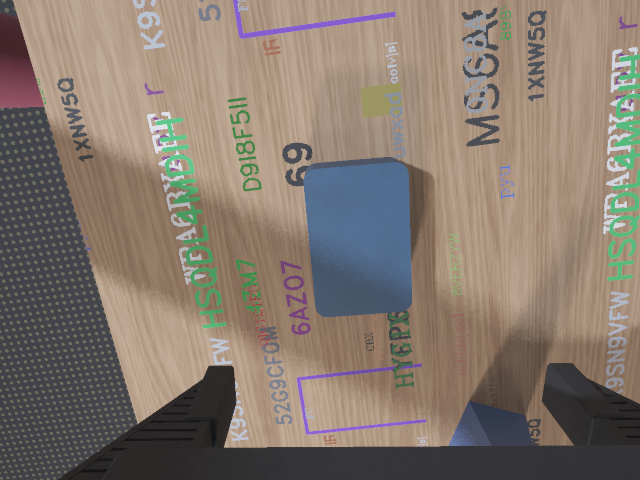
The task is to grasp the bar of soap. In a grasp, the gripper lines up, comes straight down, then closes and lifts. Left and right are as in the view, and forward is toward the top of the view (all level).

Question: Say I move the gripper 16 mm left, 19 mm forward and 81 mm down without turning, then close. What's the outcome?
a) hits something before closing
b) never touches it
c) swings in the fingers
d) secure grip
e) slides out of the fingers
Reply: b

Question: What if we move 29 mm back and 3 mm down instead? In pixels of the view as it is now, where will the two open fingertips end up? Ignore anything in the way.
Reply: [241, 451] and [527, 449]

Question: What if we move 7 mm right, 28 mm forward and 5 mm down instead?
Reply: [255, 299] and [570, 297]

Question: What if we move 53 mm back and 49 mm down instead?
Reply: [261, 420] and [477, 418]

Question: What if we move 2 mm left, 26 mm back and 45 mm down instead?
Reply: [252, 373] and [481, 372]
